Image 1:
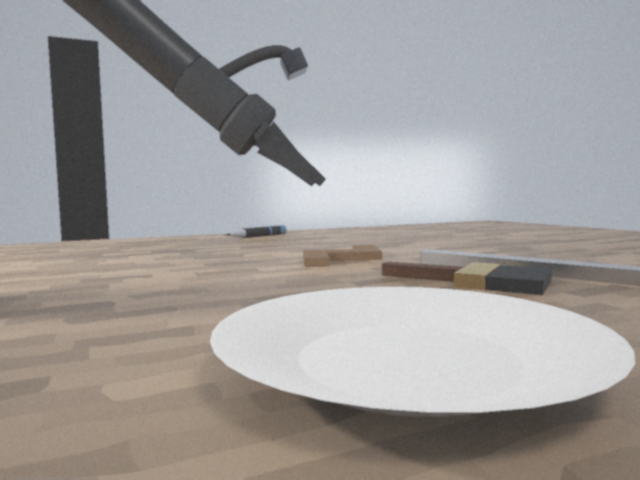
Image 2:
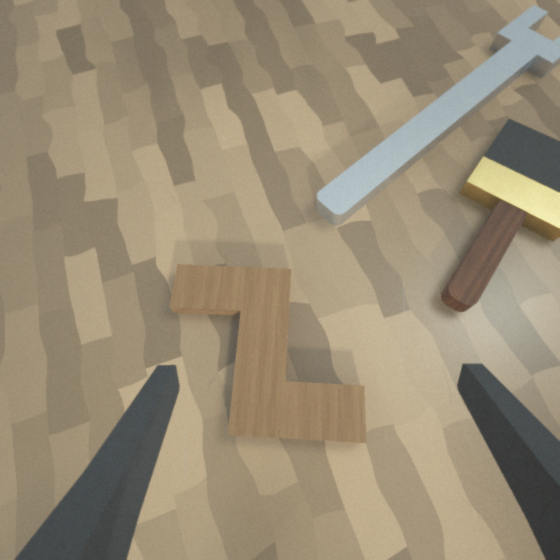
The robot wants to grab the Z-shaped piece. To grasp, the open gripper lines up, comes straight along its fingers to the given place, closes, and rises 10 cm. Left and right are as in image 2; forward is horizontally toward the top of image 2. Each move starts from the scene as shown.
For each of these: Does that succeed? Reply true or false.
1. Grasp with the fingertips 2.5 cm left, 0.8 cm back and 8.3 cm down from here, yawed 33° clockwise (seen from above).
false
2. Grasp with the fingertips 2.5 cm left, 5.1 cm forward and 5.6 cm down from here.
false
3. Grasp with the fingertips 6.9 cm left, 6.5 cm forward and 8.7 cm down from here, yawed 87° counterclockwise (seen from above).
true
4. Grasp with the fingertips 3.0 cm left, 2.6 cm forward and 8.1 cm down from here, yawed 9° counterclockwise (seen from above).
true
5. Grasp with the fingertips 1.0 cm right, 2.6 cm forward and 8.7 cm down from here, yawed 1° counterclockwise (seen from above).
false
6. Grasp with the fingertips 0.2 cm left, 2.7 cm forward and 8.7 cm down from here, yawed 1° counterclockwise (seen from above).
true
